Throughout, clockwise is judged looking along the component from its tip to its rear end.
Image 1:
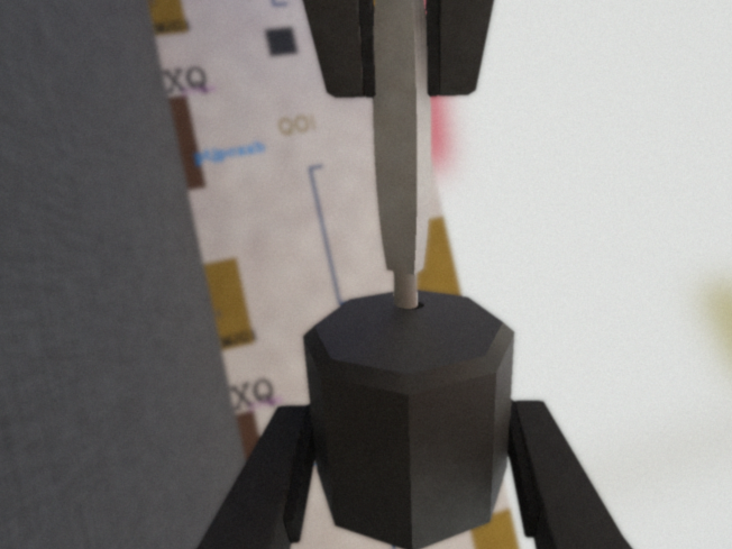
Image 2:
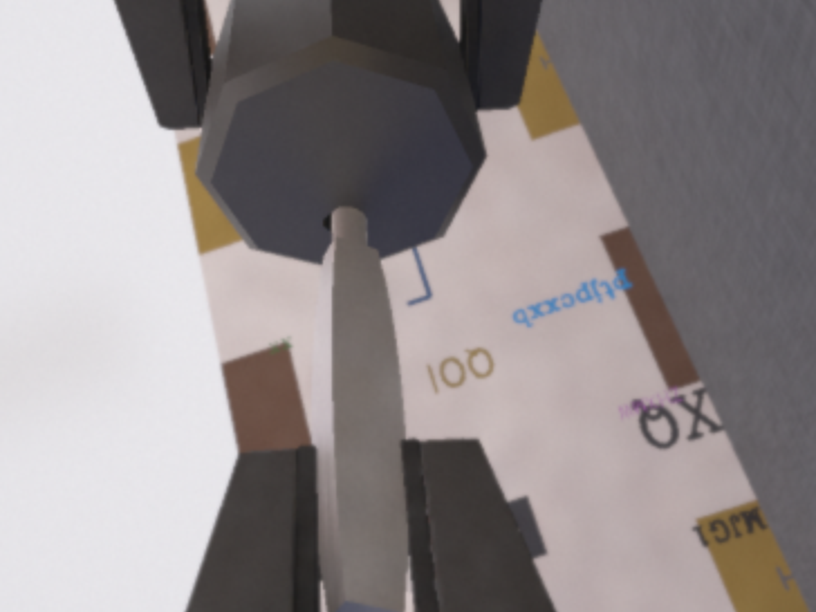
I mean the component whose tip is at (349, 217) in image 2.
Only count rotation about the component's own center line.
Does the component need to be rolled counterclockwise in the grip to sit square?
No
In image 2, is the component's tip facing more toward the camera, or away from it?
Away
